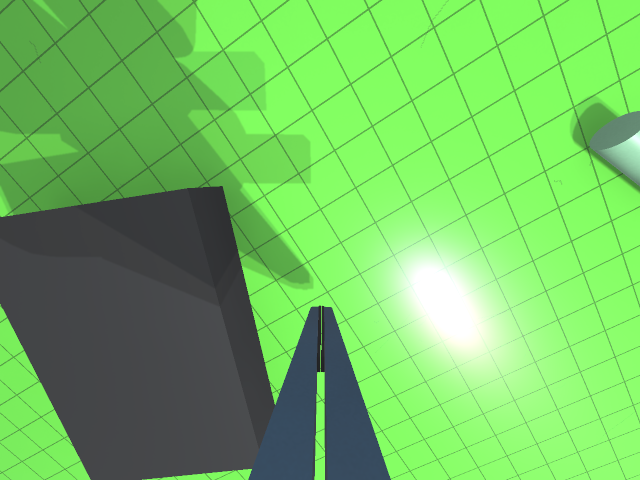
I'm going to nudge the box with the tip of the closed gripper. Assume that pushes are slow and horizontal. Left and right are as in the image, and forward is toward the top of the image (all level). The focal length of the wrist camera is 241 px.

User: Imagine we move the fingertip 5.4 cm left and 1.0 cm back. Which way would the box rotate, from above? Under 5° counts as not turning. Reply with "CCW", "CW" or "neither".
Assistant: neither

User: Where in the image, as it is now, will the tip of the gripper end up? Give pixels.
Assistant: (203, 329)

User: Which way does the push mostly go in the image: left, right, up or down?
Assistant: left

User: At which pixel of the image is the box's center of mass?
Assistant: (156, 338)

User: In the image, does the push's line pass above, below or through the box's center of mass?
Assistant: Through it

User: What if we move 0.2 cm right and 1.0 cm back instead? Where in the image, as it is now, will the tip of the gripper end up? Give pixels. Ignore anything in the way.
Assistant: (326, 331)
